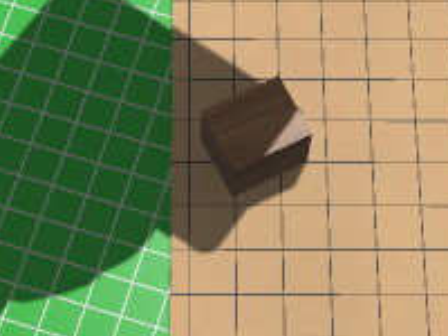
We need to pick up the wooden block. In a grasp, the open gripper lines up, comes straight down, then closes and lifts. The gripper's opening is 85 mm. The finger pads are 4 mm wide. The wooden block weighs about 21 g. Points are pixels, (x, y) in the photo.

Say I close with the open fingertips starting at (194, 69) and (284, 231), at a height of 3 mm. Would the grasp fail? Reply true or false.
false
